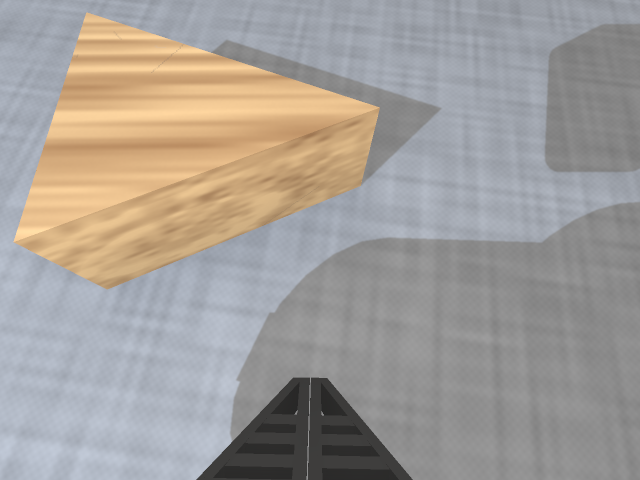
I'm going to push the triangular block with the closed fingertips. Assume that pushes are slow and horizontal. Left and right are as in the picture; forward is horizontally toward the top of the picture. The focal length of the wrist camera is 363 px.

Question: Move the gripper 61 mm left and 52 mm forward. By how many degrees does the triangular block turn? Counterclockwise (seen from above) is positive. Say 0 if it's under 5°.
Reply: -34

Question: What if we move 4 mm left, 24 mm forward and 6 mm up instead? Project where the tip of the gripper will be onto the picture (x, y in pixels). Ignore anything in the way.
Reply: [293, 272]

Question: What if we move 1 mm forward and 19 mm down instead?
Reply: [310, 386]

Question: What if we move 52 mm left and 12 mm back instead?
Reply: [48, 451]

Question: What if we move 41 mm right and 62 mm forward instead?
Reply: [455, 155]
